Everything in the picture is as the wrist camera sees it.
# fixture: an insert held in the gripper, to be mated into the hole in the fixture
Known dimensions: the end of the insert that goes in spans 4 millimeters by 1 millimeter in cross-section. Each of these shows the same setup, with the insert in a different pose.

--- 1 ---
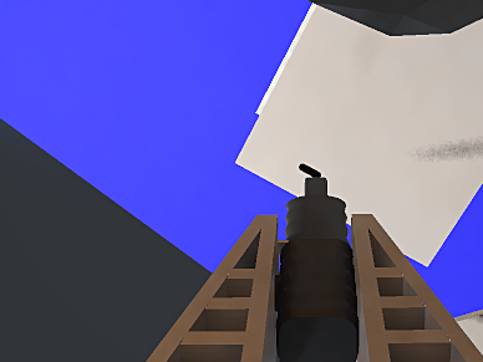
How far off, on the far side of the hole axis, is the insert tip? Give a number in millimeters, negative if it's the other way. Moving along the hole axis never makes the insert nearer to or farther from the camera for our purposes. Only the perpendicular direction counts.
-1.6
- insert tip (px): (315, 179)
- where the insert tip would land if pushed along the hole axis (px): (320, 167)

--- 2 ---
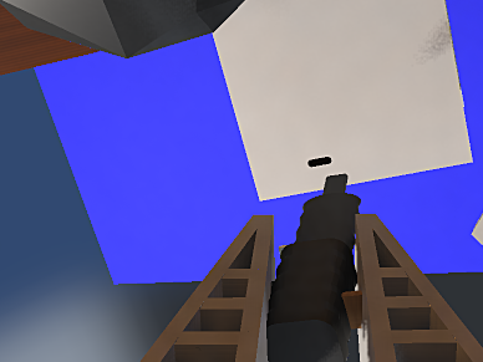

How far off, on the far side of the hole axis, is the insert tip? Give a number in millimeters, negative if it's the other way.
-1.4

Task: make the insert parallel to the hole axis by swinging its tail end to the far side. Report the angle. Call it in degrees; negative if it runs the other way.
-1
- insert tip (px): (337, 177)
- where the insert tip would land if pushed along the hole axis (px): (337, 155)

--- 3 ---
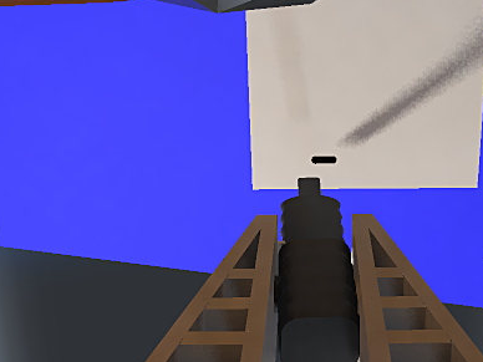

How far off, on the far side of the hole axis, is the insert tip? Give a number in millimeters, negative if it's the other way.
+2.5

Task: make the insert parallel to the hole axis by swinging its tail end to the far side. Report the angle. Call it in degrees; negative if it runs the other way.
0
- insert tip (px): (308, 179)
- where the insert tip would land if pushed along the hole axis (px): (308, 172)

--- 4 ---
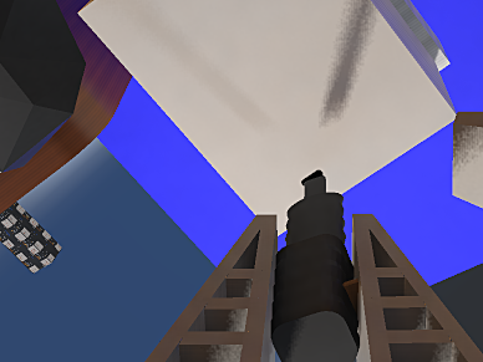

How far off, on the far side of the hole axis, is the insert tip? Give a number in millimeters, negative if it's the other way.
-1.3

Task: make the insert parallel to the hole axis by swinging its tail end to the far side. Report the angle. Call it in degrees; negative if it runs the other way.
0
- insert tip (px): (315, 180)
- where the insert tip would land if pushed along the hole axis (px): (315, 172)

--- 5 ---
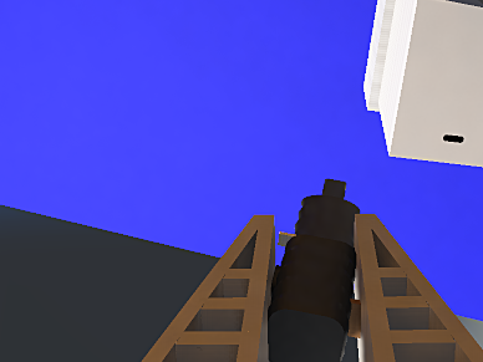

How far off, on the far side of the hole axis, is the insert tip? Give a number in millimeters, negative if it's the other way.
-11.7

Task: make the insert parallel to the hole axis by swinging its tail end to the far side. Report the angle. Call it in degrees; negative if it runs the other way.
+3
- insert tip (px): (335, 182)
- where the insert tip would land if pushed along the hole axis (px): (331, 115)

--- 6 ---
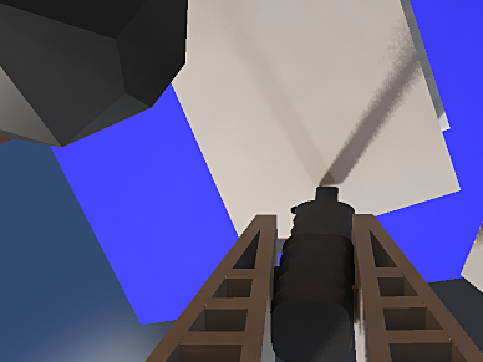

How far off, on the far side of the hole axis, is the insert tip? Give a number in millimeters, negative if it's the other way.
-4.1

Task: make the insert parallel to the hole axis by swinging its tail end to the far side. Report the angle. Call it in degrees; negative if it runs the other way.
+5
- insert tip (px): (327, 188)
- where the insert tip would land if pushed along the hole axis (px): (327, 188)

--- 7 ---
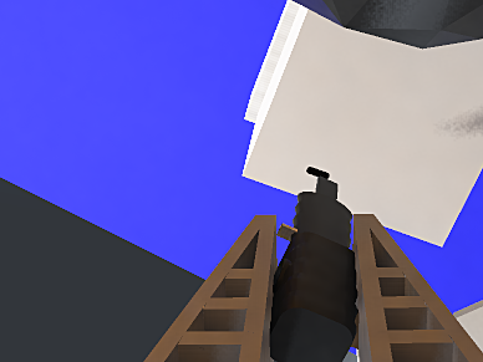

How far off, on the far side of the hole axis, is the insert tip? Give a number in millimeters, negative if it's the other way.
-2.1

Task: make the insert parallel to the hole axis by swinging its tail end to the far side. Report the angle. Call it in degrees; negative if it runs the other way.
0
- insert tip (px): (327, 181)
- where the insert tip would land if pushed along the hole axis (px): (328, 163)

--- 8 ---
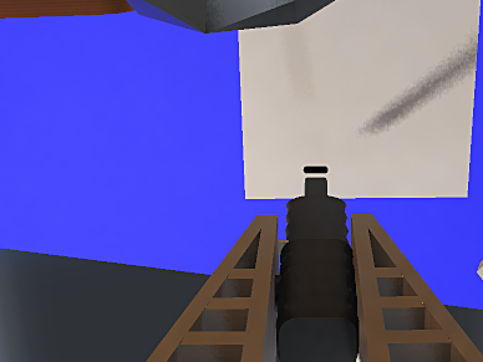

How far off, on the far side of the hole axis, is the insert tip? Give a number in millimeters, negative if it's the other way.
0.0

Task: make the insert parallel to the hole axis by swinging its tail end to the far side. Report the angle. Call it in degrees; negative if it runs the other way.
0
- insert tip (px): (315, 179)
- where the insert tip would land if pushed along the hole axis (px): (315, 169)
